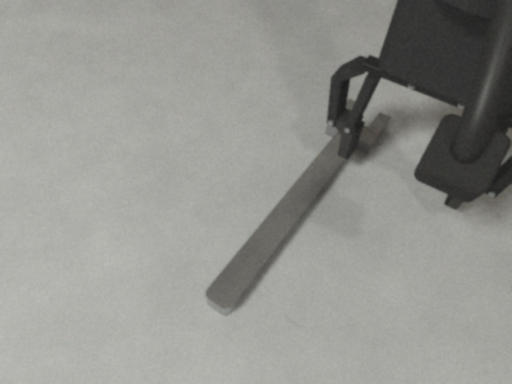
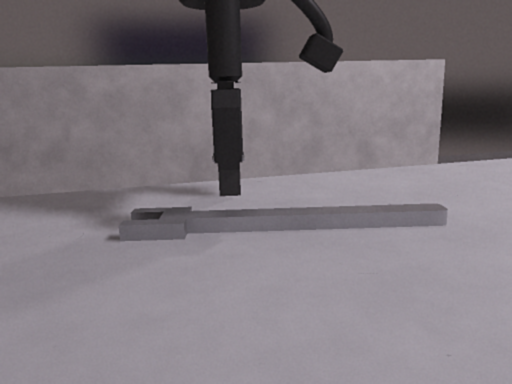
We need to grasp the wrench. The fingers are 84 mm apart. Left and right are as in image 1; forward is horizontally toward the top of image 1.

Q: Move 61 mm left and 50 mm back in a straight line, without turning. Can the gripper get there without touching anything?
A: Yes.
